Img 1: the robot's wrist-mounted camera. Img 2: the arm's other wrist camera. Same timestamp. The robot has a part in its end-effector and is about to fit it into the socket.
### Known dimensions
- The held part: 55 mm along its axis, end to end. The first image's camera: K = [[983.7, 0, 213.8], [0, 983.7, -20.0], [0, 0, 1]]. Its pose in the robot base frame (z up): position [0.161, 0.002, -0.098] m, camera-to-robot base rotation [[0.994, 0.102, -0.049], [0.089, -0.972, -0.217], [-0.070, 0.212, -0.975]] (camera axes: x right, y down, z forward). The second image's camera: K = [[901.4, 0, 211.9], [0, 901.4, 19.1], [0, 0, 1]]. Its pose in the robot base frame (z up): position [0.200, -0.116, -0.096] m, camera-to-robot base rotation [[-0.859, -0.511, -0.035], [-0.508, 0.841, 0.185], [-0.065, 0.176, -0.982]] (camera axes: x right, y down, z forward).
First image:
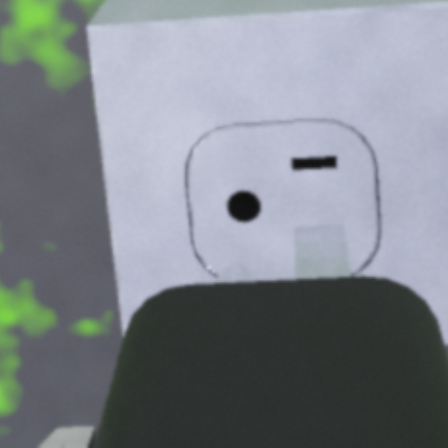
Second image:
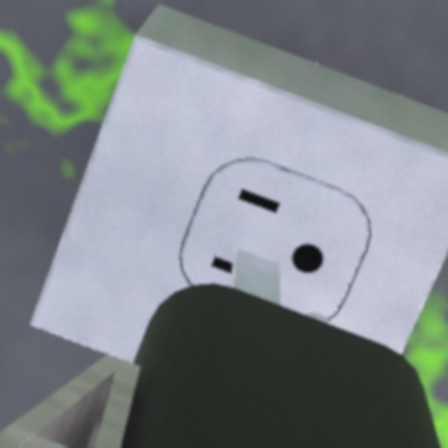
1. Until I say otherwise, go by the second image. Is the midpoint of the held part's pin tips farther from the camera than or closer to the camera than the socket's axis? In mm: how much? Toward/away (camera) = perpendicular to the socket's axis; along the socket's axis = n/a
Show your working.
The second image: tip at (274, 311), socket at (274, 245)
The first image: tip at (282, 277), socket at (282, 204)
Let g be the gap along the axis, d the offset away from the second image's camera, and s the offset to the right in the second image
s ≈ 0.0 mm
In the second image it looks 9.0 mm out along the axis: 0.41 g + 0.91 d = 9.0
In the first image it looks 9.1 mm out along the axis: 0.42 g - 0.82 d + 0.4 s = 9.1
Solving: g = 21.8 mm, d = 0.1 mm
Answer: Farther, 0.1 mm
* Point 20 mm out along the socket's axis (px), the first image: (282, 271)
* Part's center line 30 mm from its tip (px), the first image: (283, 431)
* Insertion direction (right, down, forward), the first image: [0.07, -0.21, 0.97]
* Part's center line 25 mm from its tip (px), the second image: (274, 419)
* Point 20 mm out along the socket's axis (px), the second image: (274, 305)
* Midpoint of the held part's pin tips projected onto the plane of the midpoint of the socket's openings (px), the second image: (274, 246)
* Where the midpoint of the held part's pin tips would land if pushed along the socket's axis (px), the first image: (282, 203)
